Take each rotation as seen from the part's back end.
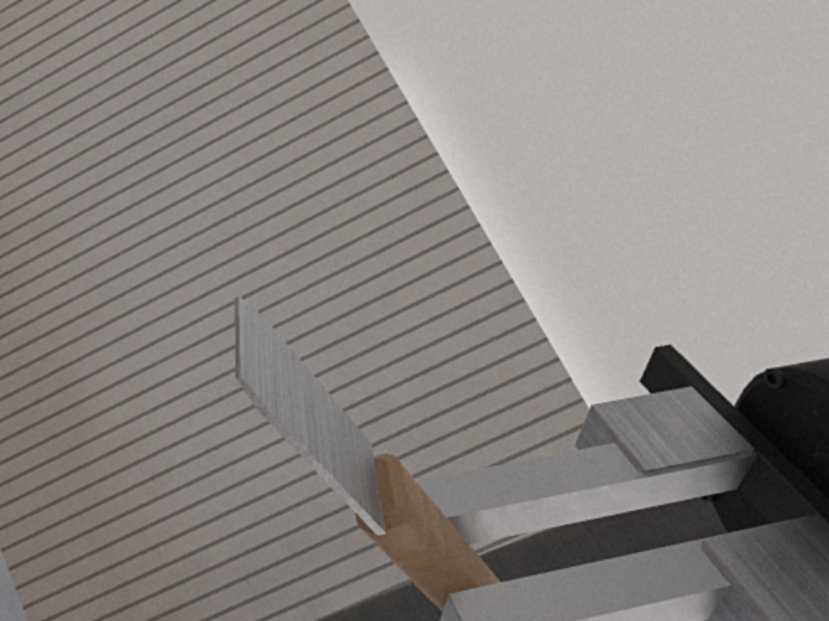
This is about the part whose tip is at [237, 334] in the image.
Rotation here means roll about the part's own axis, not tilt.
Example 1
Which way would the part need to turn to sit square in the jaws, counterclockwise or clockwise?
clockwise

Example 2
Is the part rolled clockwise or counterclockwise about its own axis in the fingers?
counterclockwise
